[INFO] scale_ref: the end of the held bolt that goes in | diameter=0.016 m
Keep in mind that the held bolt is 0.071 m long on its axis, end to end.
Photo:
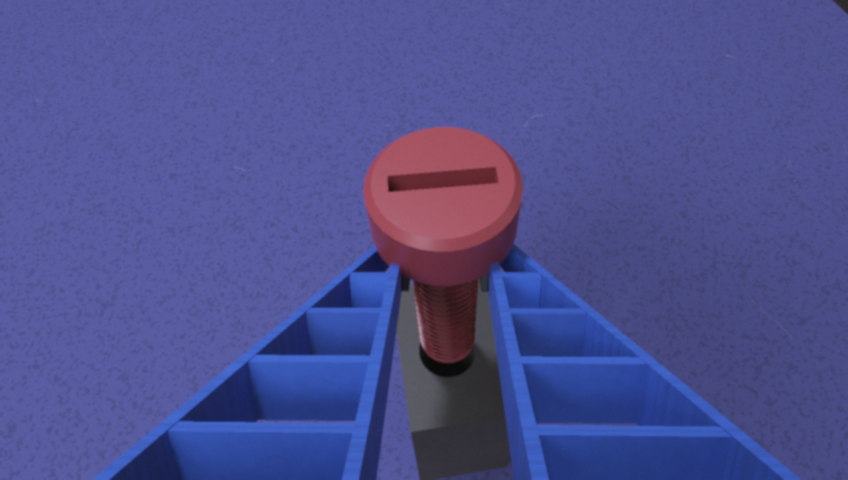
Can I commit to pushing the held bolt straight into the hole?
Yes. It's lined up and straight, so slide it straight in.

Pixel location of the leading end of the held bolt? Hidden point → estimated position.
(447, 337)

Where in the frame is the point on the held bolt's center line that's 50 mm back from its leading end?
(444, 241)

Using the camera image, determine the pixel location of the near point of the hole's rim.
(447, 377)

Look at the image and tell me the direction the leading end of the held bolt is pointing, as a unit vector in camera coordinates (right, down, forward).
[0.05, 0.56, 0.83]

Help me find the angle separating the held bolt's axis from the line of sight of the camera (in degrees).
25 degrees

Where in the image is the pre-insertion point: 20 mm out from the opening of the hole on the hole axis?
(447, 321)

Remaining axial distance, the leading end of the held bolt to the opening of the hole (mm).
9 mm

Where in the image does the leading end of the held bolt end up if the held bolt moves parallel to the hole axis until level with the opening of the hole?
(447, 350)

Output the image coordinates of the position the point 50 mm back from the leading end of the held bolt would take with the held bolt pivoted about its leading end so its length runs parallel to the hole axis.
(447, 244)
